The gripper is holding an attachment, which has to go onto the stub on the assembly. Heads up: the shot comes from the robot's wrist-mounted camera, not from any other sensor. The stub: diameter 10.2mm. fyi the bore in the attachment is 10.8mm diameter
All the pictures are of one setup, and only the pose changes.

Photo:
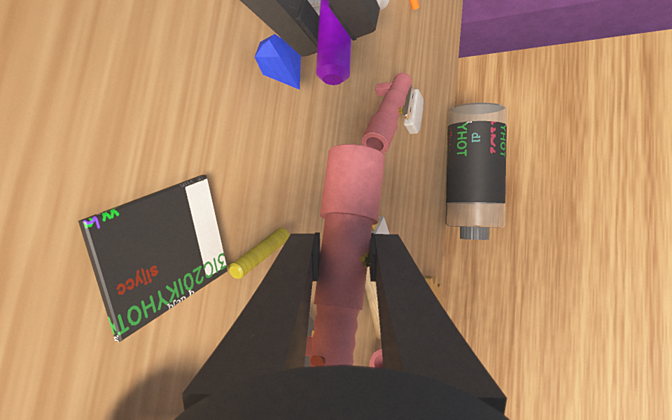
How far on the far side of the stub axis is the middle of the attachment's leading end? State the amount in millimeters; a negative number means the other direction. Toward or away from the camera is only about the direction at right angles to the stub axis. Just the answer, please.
8.7
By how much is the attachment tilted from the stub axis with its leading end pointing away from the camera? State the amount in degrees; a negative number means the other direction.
-3.2
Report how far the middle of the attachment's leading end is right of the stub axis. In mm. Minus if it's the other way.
8.2
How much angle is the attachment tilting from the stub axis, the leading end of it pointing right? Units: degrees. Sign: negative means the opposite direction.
4.7
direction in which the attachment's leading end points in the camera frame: [0.13, -0.97, 0.21]

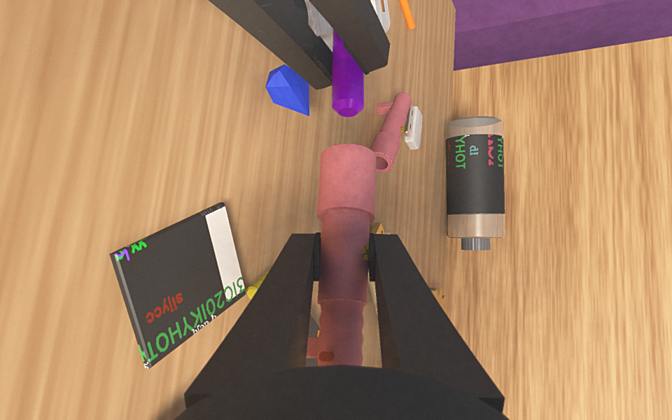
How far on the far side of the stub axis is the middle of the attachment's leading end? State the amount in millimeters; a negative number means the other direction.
3.1
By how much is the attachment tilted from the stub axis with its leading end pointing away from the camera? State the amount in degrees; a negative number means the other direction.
4.1
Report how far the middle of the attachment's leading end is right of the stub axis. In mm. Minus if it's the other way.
0.2
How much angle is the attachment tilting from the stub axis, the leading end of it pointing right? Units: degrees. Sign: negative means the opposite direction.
2.0
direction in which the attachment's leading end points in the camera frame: [0.05, -0.93, 0.35]

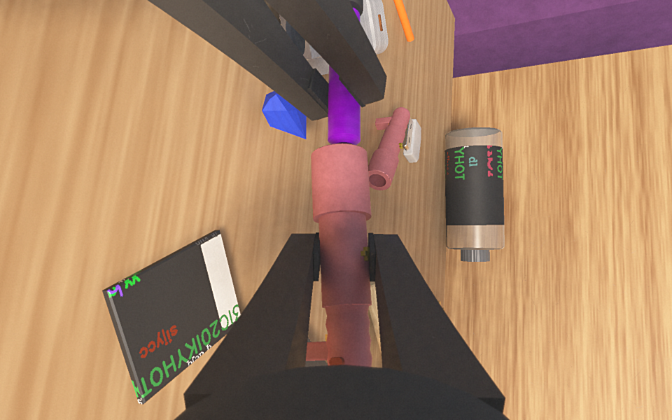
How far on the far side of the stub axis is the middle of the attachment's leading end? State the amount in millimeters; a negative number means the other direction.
-0.4
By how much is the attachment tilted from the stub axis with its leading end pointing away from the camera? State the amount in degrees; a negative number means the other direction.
-0.8
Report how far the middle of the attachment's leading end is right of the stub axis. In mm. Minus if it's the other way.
-1.5
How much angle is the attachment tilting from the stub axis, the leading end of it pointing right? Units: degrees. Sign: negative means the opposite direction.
-3.3
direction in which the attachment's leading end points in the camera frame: [-0.05, -0.96, 0.27]

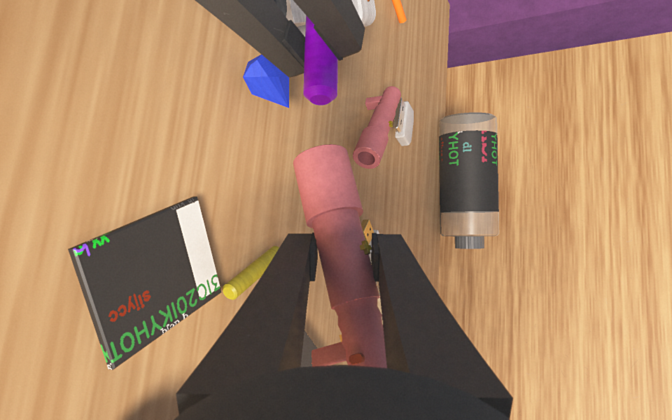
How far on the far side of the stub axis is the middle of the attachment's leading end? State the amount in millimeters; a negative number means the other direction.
10.3
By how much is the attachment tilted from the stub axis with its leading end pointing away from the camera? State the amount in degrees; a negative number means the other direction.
3.2
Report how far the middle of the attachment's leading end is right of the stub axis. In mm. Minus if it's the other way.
0.4
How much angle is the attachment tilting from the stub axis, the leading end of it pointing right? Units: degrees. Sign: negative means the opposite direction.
-13.6
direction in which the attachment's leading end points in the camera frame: [-0.23, -0.92, 0.32]

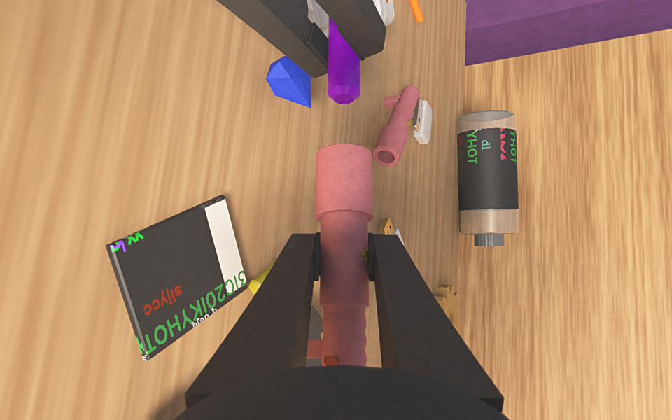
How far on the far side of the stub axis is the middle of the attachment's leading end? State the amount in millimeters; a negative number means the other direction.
5.1
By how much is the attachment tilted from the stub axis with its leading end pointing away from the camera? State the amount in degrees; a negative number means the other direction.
0.0
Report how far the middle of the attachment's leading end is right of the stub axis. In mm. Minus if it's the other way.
0.2
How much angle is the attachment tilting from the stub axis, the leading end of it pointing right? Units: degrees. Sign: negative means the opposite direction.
-0.4
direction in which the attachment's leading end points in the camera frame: [0.00, -0.96, 0.29]

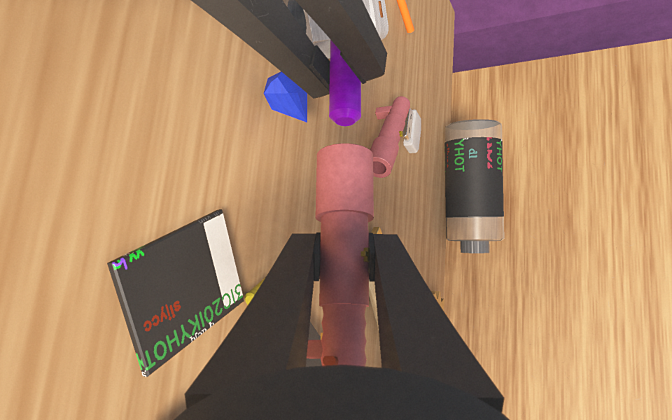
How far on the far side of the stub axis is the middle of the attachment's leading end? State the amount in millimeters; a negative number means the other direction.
0.0
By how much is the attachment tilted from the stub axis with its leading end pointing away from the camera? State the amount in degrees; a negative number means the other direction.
0.0
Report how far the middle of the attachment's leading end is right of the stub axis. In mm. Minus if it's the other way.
0.0
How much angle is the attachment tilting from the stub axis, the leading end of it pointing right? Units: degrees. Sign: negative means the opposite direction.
0.0
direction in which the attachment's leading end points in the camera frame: [0.01, -0.96, 0.29]

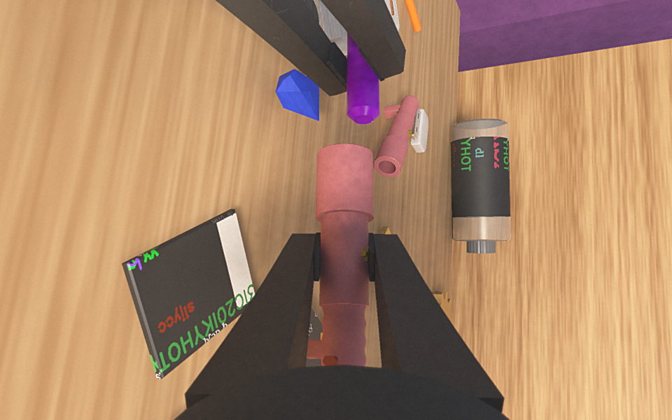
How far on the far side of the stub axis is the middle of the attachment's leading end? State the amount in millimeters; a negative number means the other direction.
2.2
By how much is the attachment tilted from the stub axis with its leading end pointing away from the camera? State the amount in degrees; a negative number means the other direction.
0.0
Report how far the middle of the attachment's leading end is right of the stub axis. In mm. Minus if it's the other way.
-5.7
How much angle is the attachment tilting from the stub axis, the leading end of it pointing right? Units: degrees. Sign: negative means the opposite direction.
0.0
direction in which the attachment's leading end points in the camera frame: [0.01, -0.96, 0.29]

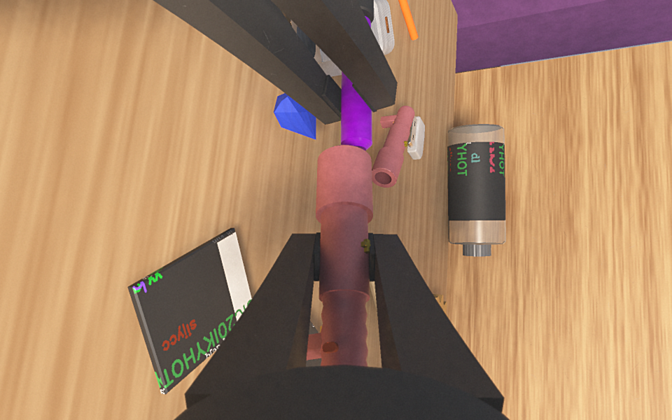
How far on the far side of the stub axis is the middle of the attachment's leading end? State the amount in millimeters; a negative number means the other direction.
-1.1
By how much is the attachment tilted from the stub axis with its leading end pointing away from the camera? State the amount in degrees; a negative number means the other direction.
13.7
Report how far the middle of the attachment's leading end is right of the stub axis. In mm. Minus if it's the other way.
-3.9
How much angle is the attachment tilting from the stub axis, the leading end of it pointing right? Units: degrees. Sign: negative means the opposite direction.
-0.4
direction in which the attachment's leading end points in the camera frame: [0.01, -0.87, 0.49]
